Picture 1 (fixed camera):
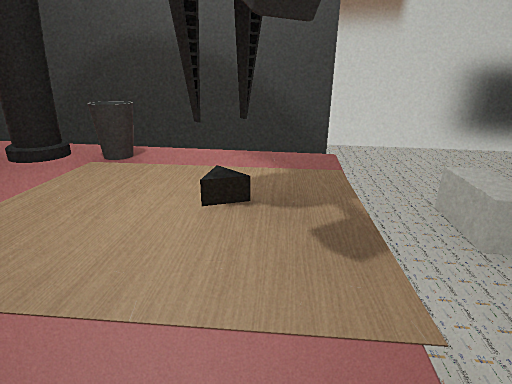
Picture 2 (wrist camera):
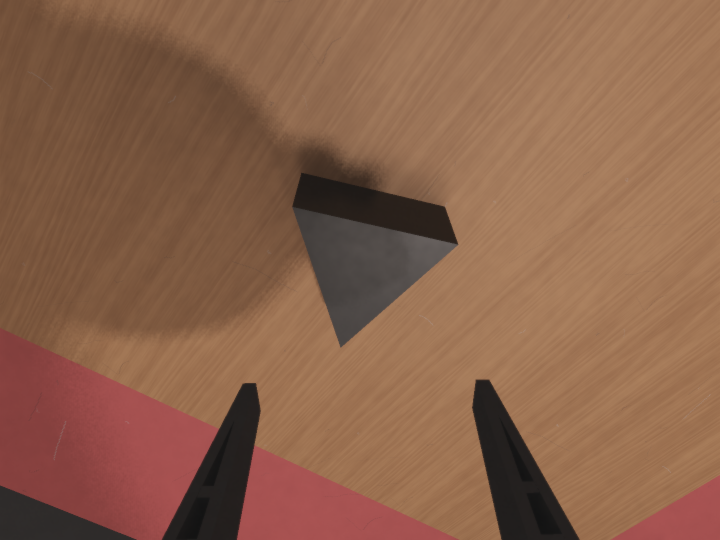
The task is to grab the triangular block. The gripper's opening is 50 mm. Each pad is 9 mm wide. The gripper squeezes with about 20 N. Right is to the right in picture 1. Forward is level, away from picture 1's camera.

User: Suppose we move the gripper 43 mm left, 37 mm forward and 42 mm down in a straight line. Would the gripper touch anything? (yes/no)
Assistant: no
